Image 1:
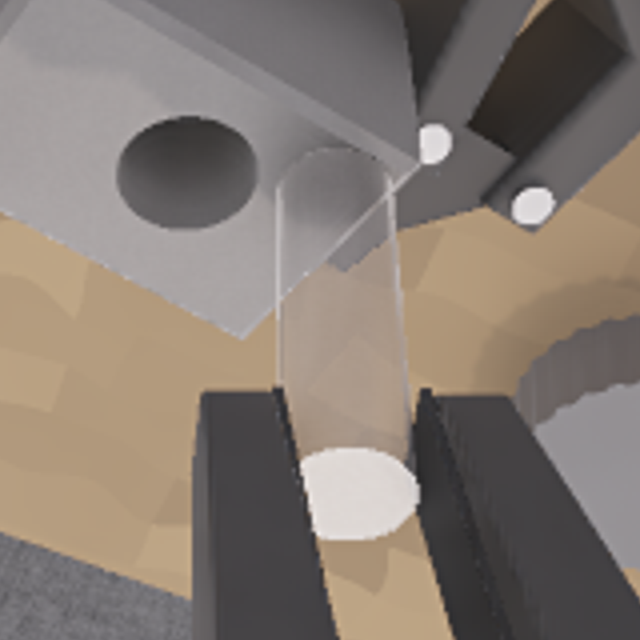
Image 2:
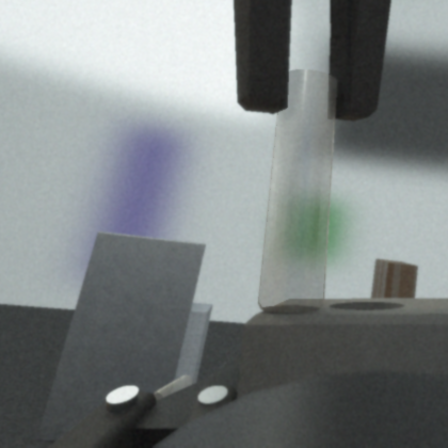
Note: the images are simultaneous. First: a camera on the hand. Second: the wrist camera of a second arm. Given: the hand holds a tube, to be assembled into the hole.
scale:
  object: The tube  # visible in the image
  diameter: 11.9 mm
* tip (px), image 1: (333, 189)
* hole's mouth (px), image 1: (186, 175)
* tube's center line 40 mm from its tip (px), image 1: (346, 455)
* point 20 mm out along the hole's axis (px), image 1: (184, 298)
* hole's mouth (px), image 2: (367, 305)
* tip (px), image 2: (290, 308)
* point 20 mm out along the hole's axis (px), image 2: (367, 204)
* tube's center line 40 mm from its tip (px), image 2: (307, 102)
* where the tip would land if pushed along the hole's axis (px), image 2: (290, 310)
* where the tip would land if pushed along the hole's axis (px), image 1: (333, 187)

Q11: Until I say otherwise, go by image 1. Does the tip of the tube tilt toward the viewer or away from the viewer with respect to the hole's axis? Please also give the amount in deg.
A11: away, 1°

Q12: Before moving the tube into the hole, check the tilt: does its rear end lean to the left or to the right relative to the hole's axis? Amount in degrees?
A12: left, 1°

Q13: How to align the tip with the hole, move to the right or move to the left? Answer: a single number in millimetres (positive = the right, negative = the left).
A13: -15

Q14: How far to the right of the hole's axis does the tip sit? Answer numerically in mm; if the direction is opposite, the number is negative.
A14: 15

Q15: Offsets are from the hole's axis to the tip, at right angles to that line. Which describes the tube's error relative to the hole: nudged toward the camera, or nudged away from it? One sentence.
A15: It's nudged away from the camera.

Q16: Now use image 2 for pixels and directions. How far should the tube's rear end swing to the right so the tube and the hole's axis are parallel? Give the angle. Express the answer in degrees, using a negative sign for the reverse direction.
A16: -1

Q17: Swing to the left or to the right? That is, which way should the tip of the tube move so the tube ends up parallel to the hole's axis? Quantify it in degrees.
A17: right, 1°

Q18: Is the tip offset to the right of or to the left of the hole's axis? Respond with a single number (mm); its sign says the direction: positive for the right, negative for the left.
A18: -14

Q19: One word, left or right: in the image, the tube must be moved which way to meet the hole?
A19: right

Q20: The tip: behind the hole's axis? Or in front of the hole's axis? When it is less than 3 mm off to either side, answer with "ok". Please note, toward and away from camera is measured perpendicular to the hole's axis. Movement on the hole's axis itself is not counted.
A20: in front

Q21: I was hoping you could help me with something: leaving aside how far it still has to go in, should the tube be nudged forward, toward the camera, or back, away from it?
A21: back
